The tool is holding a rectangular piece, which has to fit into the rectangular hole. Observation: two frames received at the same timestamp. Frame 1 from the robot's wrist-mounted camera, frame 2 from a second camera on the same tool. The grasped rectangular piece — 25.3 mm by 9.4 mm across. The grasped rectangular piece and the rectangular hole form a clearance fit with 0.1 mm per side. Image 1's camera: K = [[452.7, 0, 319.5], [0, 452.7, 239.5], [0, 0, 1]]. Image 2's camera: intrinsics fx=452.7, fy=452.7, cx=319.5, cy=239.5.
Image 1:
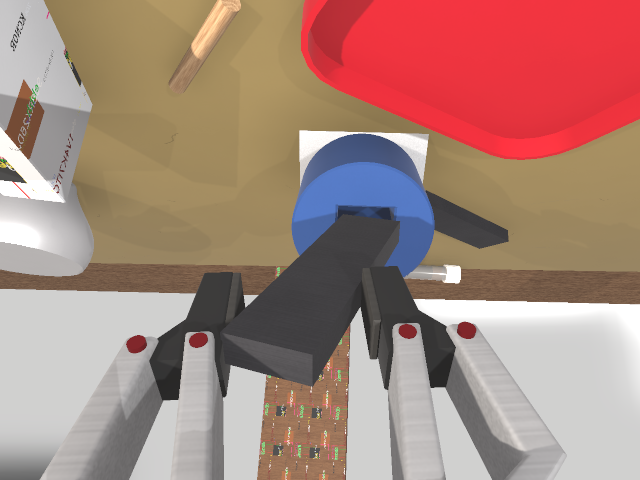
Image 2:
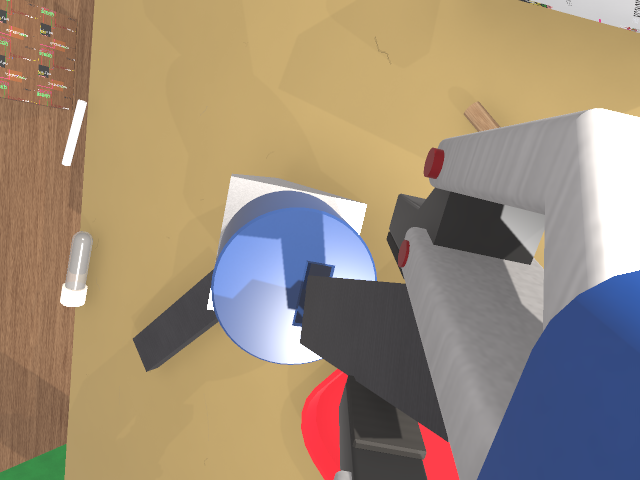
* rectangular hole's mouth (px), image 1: (365, 217)
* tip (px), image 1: (370, 227)
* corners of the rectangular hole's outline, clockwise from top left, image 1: (337, 206), (394, 208), (393, 228), (337, 226)
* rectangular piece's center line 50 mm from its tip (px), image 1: (331, 276)
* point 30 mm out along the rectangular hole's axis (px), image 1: (367, 249)
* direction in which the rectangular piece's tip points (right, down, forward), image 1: [0.36, -0.36, 0.86]
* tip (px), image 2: (315, 310)
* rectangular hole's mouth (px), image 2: (313, 295)
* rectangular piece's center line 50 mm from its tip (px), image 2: (368, 328)
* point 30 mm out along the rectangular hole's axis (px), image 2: (325, 328)
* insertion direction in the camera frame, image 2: [-0.15, -0.24, 0.96]
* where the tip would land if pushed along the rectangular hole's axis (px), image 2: (312, 300)
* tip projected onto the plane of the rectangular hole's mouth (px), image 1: (369, 217)

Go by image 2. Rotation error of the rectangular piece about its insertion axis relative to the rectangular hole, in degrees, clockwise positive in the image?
-2

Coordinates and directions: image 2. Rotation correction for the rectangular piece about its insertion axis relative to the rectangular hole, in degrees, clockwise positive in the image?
+2

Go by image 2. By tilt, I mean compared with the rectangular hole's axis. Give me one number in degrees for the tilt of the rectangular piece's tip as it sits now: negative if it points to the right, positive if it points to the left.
+14°

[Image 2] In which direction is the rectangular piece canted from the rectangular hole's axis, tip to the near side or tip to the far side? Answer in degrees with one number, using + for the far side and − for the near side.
13

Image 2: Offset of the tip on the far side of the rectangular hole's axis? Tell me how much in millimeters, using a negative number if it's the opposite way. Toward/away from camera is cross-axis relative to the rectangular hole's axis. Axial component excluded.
1.6

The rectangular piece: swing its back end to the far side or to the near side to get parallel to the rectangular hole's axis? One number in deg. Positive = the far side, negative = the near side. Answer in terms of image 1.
8

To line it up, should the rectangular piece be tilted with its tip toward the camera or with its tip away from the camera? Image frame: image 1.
Tilt it 8° with its tip toward the camera.
